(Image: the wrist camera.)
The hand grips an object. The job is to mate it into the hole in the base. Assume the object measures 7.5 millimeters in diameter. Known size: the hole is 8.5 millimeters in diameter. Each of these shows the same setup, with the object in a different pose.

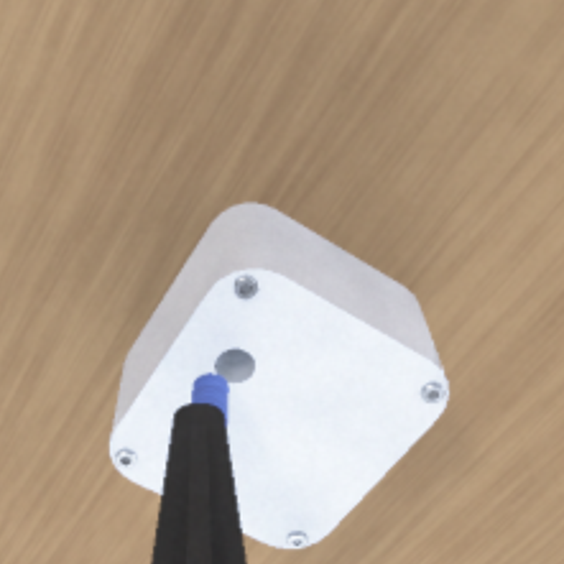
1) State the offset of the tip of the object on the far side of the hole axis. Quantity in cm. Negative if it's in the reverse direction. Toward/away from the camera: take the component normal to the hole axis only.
0.24

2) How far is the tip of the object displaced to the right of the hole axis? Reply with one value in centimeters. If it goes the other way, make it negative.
-0.50

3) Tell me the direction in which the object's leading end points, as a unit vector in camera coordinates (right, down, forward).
[0.05, -0.65, 0.76]

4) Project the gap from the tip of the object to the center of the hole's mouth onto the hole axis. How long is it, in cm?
0.45 cm

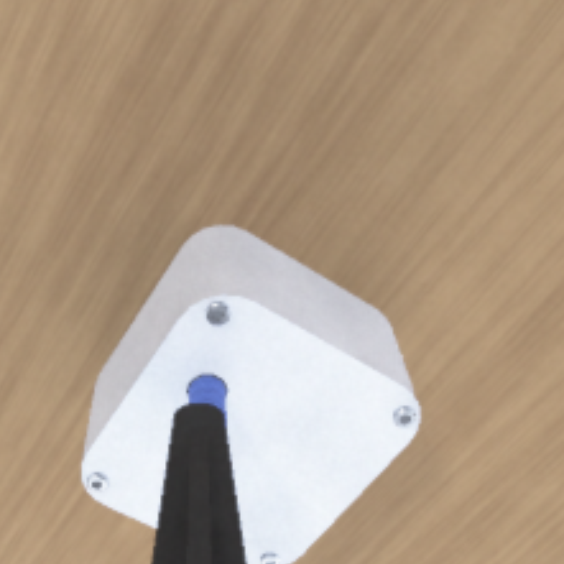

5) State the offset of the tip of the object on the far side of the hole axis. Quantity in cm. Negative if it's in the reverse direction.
0.00

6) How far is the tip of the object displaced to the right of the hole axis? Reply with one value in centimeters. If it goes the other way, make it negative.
0.00

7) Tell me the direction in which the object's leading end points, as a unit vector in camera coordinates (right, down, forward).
[0.00, -0.60, 0.80]

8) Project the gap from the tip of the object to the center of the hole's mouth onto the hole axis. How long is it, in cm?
0.03 cm

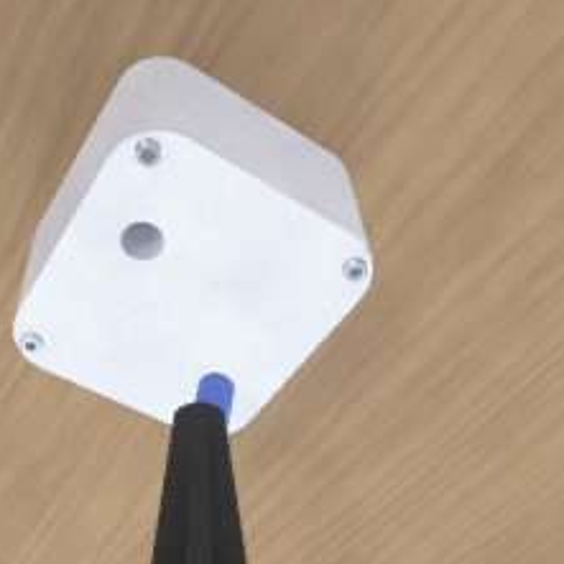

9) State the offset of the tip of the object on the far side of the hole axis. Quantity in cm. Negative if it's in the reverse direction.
2.70

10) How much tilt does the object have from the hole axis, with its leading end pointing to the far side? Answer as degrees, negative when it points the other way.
2

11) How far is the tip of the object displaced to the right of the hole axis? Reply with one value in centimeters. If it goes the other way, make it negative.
1.47

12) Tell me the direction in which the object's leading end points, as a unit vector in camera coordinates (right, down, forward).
[0.13, -0.66, 0.73]

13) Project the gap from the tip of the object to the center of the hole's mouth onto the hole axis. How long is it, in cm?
1.07 cm

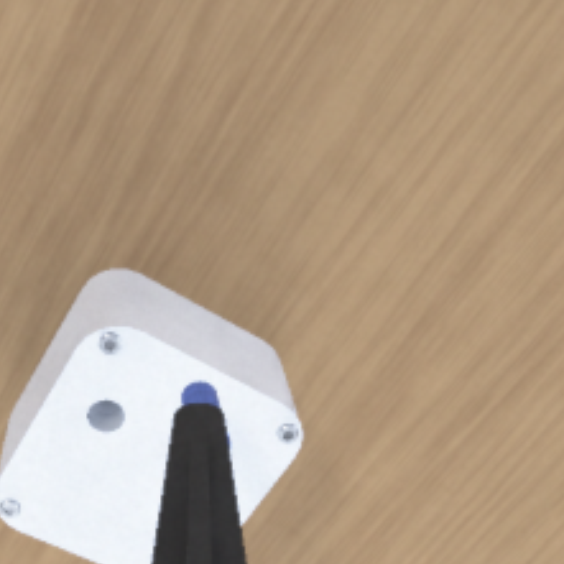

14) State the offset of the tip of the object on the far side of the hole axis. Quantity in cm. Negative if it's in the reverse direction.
-1.10

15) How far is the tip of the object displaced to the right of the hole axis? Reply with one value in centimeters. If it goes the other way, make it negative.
2.00

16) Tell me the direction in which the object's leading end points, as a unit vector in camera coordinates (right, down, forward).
[-0.12, -0.53, 0.84]

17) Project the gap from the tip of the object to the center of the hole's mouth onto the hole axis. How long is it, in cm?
1.27 cm

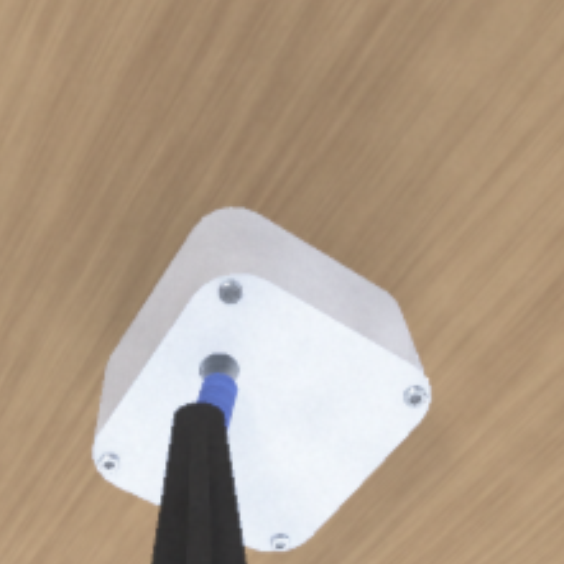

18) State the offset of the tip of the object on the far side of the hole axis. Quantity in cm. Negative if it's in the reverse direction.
0.13

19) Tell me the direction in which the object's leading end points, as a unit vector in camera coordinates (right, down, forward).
[0.19, -0.66, 0.73]

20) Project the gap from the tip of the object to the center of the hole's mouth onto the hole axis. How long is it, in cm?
0.45 cm

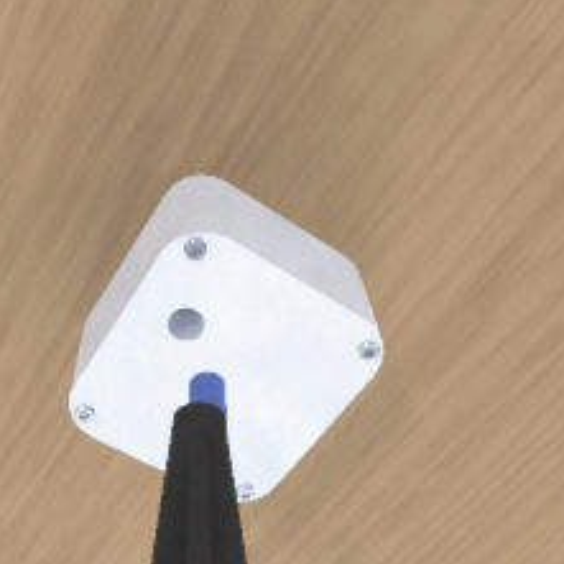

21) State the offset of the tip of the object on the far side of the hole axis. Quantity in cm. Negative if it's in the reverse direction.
0.21

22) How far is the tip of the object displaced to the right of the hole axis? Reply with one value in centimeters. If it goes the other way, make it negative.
0.44

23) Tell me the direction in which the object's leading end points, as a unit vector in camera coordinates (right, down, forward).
[0.00, -0.68, 0.74]

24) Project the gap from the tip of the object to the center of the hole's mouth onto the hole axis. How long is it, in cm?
2.14 cm
